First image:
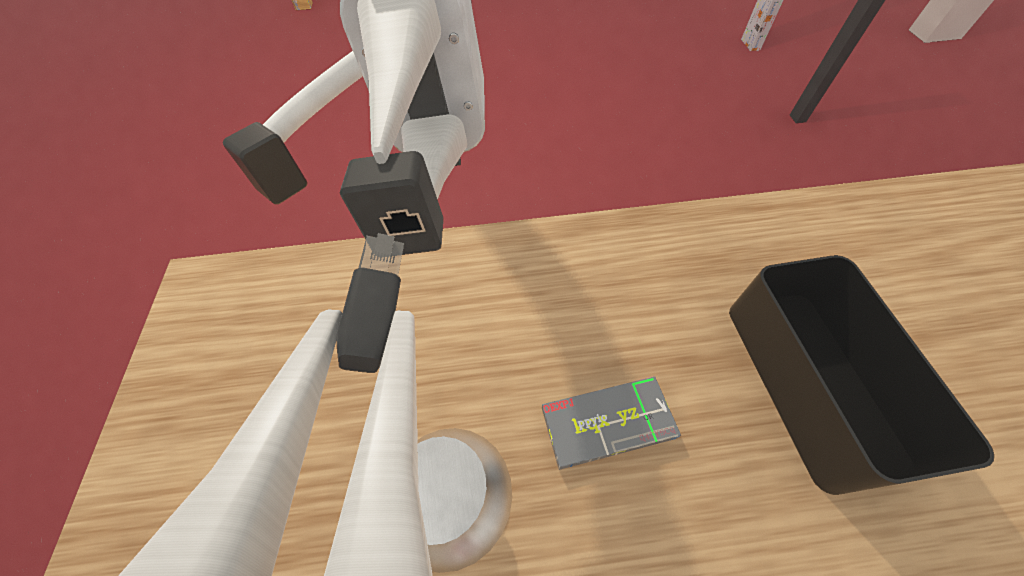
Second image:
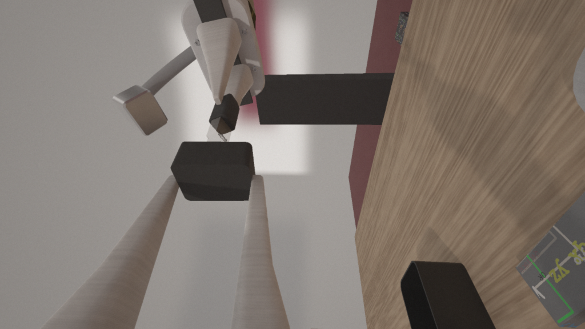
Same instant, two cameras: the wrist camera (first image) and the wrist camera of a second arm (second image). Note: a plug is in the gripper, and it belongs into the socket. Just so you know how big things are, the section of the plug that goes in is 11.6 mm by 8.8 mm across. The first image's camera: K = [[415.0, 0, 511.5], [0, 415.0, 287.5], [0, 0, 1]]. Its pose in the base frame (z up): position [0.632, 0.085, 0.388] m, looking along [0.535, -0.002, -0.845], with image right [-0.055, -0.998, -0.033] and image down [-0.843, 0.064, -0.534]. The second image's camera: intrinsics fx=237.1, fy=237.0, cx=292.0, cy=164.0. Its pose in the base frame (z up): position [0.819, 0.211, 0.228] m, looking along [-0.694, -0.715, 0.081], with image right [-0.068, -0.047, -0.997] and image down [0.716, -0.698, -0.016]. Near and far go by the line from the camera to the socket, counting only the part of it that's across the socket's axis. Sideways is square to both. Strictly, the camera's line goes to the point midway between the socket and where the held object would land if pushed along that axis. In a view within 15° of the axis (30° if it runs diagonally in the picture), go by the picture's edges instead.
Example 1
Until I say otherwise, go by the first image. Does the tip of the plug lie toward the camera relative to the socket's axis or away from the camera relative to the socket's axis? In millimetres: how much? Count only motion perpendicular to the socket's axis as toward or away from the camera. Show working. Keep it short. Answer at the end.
The first image: tip at [384, 245], socket at [402, 224]
The second image: tip at [217, 141], socket at [223, 163]
Let g be the gap along the axis, d the offset away from the first image's camera, and s the offset to the right in the first image
s ≈ -4.6 mm
In the first image it looks 7.7 mm out along the axis: 0.7 g + 0.72 d + 0.02 s = 7.7
In the second image it looks -6.3 mm across the axis (right is positive): 0.71 d + 0.7 s = -6.3
Solving: g = 15.6 mm, d = -4.3 mm
So: Toward, 4.3 mm

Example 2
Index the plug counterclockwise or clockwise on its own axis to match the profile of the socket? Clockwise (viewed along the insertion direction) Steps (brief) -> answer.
Across its tip, its midline runs from [366, 241] to [402, 249]
Matched to the socket, that would run from [367, 247] to [402, 243]
So it's rolled about 26° clockwise
So: Counterclockwise

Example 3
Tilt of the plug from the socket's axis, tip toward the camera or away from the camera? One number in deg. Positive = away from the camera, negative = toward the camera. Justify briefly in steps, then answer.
If it were straight, the plug would be seen about 47° from end-on
It's seen about 49° from end-on
Its back end leans 49 - 47 = 2° away from the camera, so its tip points toward the camera
So: -2

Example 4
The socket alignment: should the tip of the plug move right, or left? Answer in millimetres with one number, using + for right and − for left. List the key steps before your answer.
Tip at [384, 245], socket at [402, 224]
Gap along the axis ≈ 15.5 mm
Pushed straight in, it lands at [390, 213]
Its miss has a component of 13.7 px left
Scale that way ≈ 2.96 px/mm
Offset = 13.7 / 2.96 = 4.6 mm
So: 4.6
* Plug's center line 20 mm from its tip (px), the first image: [373, 295]
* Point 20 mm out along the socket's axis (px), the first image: [396, 266]
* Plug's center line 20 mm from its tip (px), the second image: [223, 120]
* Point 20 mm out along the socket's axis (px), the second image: [229, 139]
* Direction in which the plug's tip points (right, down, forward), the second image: [0.02, 0.73, -0.68]
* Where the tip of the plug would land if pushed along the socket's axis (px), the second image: [211, 160]
